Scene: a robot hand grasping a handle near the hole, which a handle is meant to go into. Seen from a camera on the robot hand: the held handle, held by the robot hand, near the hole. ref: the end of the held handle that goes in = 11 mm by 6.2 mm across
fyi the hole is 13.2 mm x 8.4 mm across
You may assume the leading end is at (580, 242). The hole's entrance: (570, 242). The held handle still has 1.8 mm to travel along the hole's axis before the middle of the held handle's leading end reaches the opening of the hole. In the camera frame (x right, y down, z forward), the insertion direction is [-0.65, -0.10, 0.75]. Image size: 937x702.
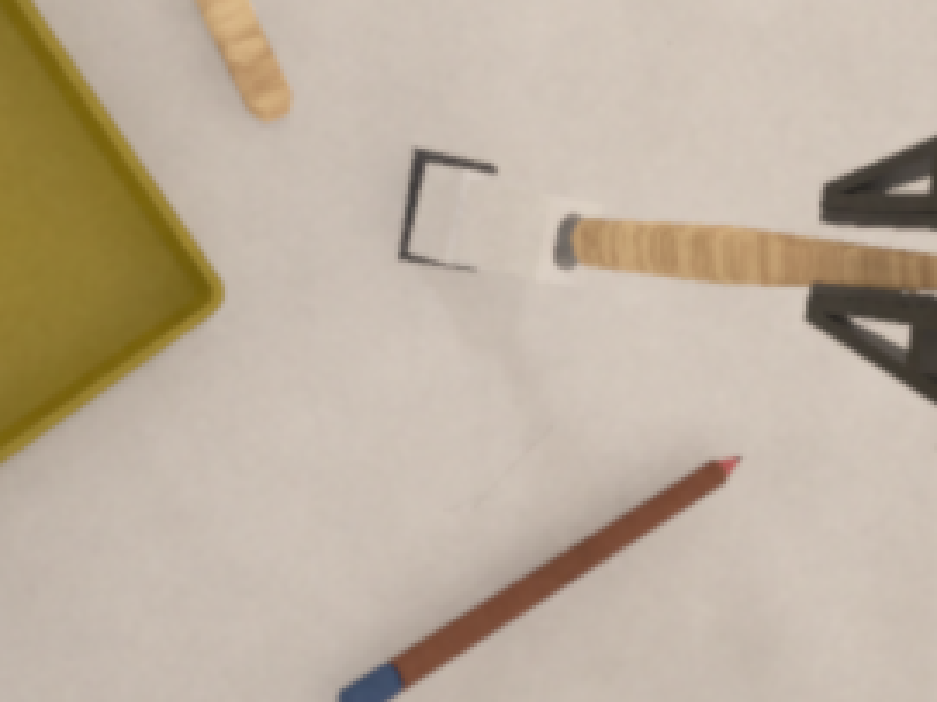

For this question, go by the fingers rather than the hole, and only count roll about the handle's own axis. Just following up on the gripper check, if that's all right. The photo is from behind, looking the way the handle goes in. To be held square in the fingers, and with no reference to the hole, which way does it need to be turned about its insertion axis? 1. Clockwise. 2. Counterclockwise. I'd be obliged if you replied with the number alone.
1

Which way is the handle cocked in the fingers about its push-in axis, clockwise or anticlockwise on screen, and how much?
anticlockwise, 15°

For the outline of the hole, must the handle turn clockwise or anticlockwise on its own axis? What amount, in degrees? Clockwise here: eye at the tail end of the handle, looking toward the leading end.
clockwise, 15 degrees

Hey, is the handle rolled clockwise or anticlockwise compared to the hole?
anticlockwise

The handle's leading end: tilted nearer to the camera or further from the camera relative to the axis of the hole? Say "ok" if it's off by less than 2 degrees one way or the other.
further

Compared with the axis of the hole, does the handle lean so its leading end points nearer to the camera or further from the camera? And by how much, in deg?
further, 8 degrees

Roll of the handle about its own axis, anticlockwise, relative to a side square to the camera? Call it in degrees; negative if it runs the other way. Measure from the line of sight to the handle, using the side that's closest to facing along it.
11

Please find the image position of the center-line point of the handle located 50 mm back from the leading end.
(706, 253)

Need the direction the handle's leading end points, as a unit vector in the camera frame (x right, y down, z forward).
[-0.56, 0.00, 0.83]

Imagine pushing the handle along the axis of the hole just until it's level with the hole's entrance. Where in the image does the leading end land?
(575, 240)
